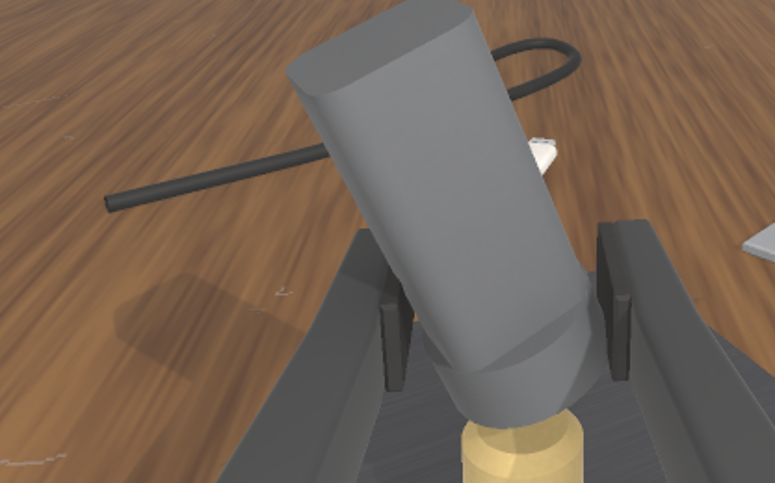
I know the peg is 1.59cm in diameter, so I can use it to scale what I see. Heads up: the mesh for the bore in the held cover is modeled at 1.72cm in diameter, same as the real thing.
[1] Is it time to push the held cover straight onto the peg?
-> Not yet. Tilt the held cover's upper end 19° right and 8° farther from the camera, pivoting on its lower end. Shift the held cover 1.3 mm left and 2.4 mm closer to the camera. Then push it straight on.
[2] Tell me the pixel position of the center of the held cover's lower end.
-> [531, 361]
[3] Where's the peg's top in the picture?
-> [522, 423]
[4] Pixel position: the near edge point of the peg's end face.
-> [522, 454]
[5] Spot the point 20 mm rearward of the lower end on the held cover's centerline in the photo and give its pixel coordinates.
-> [474, 243]
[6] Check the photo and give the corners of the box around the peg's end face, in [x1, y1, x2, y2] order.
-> [476, 394, 567, 453]
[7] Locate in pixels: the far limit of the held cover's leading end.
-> [526, 307]
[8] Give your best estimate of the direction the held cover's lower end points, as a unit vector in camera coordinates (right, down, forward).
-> [0.31, 0.83, 0.46]
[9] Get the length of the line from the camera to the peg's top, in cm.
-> 12.8 cm
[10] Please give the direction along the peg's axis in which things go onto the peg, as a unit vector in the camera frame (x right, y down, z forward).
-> [-0.01, 0.94, 0.33]
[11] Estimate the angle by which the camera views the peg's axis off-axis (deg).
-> 52
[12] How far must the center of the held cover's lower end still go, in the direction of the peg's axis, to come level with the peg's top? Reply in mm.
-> 7.7 mm
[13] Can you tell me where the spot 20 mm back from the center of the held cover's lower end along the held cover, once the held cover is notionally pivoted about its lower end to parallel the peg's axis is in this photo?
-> [529, 222]
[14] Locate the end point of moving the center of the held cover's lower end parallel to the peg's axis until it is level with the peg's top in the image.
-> [531, 411]
